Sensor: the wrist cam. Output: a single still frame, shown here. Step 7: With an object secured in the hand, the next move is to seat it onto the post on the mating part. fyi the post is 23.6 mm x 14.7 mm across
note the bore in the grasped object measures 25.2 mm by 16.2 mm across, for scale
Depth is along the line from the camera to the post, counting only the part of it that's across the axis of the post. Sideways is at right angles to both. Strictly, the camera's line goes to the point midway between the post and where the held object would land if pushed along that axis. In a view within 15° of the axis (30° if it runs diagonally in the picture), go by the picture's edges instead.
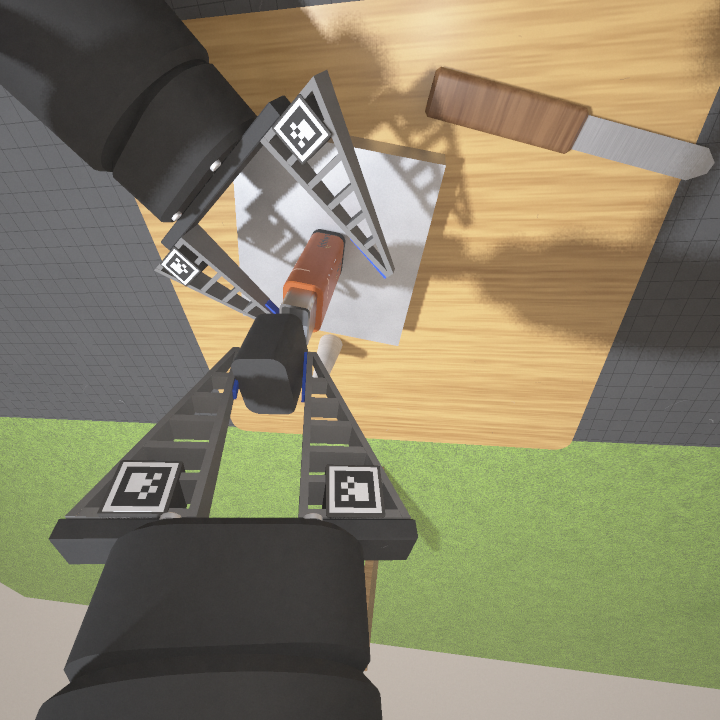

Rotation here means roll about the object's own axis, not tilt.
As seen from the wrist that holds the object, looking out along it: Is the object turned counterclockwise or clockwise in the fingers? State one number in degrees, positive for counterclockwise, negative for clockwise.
+12.4
